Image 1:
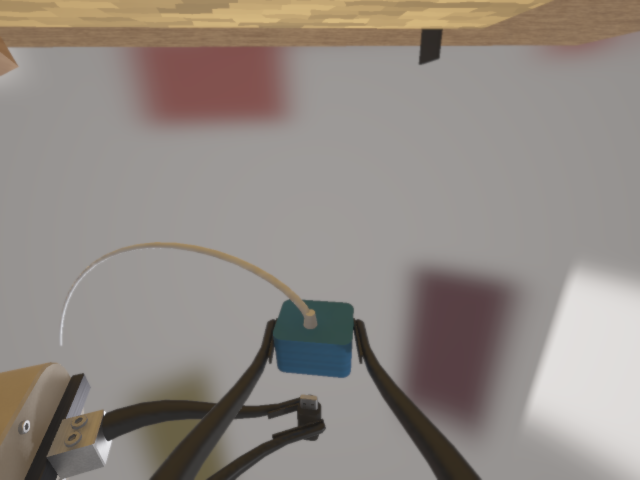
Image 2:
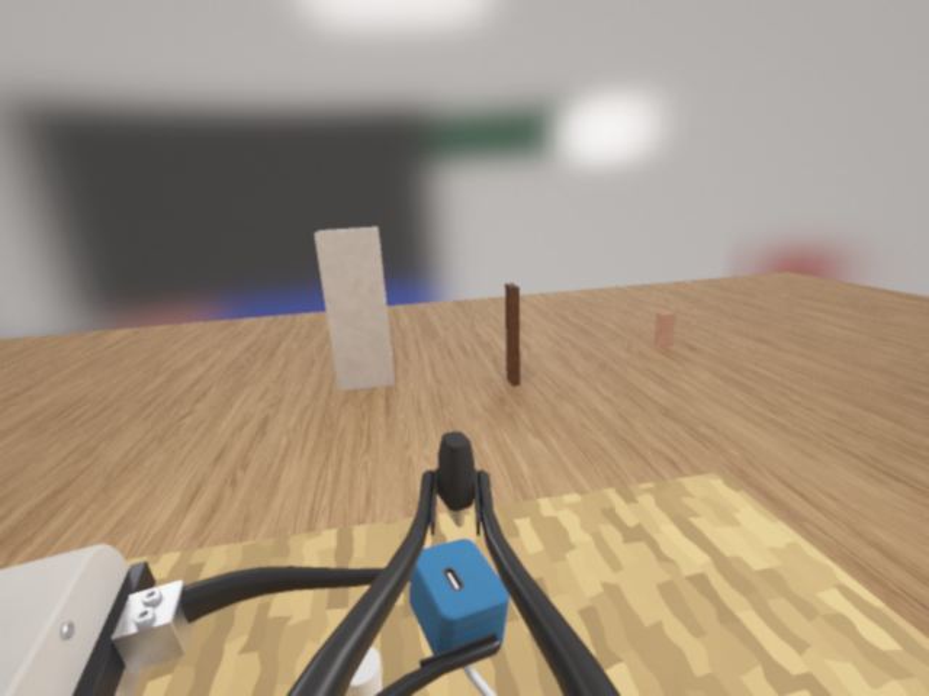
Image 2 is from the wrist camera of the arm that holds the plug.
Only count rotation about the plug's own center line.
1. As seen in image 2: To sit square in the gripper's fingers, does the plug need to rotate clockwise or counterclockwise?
clockwise

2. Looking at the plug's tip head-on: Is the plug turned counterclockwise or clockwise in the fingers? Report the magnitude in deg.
25.7° clockwise
